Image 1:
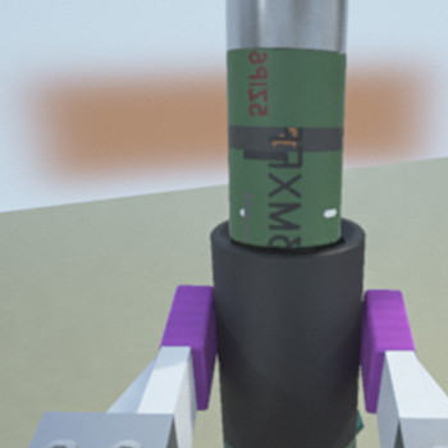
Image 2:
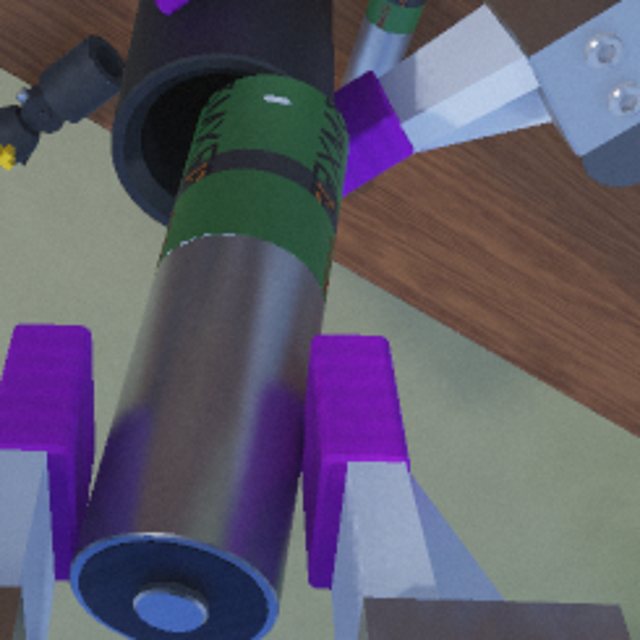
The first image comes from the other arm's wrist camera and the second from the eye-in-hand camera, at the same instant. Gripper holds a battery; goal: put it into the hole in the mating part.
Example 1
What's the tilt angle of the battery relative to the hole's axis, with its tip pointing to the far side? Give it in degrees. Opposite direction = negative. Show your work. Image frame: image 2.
Tip at (273, 138)
50 mm back along its center line: (202, 463)
If it were straight, that would be at (255, 453)
The difference has a component of 16.7 px to the far side
At about 7.15 px/mm, that's 16.7 / 7.15 = 2.3 mm
Its tail end leans asin(2.3 / 50) = 3° that way, so its tip points to the near side
=> -3

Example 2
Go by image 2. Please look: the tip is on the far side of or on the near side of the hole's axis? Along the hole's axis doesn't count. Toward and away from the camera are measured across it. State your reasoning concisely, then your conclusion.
Image 2: tip at (273, 138), hole at (221, 155)
Image 1: tip at (285, 236), hole at (288, 230)
Let g be the gap along the axis, d the offset away from image 2's camera, and s the offset to the right in image 2
s ≈ 6.0 mm
In image 2 it looks -2.6 mm out along the axis: 0.58 g + 0.82 d - 0.03 s = -2.6
In image 1 it looks -1.1 mm out along the axis: 0.96 g + 0.17 d - 0.23 s = -1.1
Solving: g = 0.9 mm, d = -3.6 mm
=> near side

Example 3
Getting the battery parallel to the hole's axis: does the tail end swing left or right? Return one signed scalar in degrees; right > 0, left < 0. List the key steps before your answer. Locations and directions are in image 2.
Tip at (273, 138)
50 mm back along its center line: (202, 463)
If it were straight, that would be at (255, 453)
The difference has a component of 52.5 px left
At about 10.83 px/mm, that's 52.5 / 10.83 = 4.8 mm
Its tail end leans asin(4.8 / 50) = 6° that way, so its tip points right
=> 6

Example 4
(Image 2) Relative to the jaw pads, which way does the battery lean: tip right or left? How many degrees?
right, 8 deg

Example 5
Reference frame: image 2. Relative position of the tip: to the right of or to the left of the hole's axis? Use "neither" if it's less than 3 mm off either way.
right
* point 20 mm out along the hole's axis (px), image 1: (287, 112)
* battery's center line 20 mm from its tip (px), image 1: (286, 110)
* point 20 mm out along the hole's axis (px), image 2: (210, 260)
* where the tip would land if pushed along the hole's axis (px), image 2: (273, 133)
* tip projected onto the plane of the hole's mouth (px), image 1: (285, 242)

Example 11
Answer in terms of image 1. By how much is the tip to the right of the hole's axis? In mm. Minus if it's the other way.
-0.6
